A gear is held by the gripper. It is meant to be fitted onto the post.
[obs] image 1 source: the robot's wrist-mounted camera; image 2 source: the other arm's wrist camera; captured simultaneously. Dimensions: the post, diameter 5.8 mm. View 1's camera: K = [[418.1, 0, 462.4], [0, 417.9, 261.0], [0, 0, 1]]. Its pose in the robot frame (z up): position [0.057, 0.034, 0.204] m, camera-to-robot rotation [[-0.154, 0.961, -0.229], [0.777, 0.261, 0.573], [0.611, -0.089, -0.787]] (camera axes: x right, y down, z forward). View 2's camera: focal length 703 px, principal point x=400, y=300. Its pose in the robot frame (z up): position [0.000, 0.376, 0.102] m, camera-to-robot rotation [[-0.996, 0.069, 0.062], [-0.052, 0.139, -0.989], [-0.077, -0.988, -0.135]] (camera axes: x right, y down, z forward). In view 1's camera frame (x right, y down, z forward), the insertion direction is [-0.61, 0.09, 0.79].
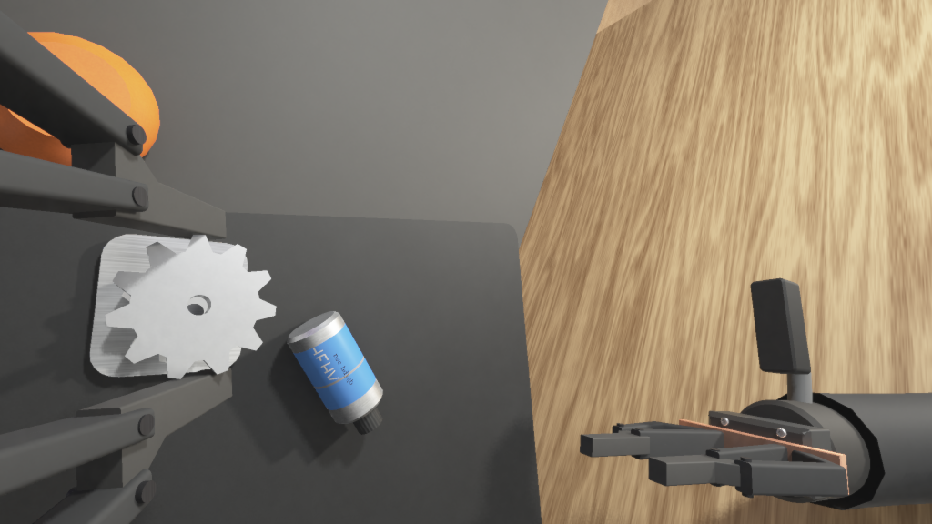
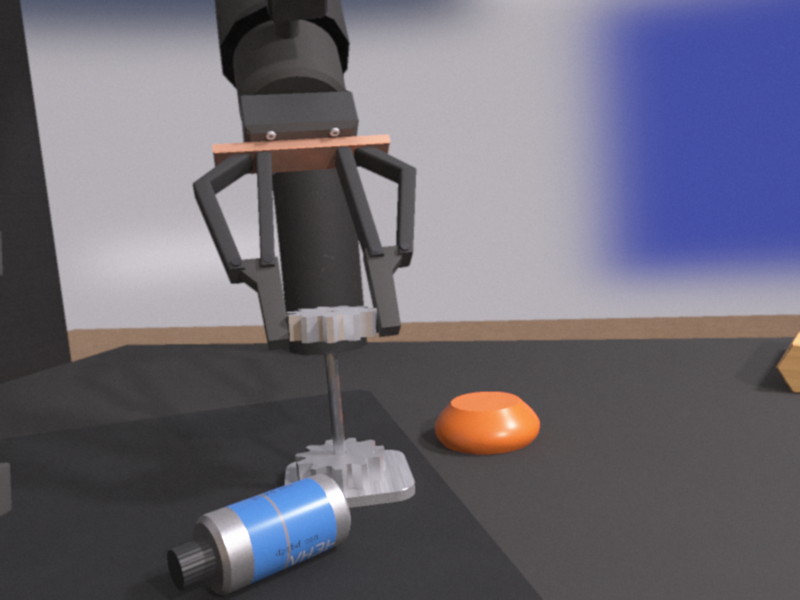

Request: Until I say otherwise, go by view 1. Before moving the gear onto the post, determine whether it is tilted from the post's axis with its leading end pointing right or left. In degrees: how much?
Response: 1.6 deg right

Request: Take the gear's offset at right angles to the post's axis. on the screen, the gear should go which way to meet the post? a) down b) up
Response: a

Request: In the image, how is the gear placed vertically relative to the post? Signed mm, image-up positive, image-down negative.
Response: +1.9 mm

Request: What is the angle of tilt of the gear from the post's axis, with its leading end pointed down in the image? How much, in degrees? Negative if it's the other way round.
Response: 2.2

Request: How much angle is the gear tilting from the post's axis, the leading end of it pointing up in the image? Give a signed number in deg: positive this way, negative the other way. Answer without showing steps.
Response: -2.2
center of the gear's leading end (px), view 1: x=196, y=306
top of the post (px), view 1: x=193, y=312
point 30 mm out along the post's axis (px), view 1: x=204, y=312
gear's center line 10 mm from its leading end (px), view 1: x=198, y=305
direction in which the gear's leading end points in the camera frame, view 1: [-0.59, 0.13, 0.80]
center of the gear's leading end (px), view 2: x=332, y=335
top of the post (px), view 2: x=330, y=352
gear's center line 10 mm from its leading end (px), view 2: x=331, y=314
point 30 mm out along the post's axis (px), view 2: x=324, y=290
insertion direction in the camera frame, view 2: [0.08, 0.99, 0.13]
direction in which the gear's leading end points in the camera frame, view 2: [0.04, 0.99, 0.10]
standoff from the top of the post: 8.2 mm
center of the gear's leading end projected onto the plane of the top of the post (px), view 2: x=334, y=352
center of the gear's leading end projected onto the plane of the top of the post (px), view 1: x=193, y=306

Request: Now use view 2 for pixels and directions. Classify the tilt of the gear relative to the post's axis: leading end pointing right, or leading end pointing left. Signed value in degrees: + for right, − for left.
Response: -2.1
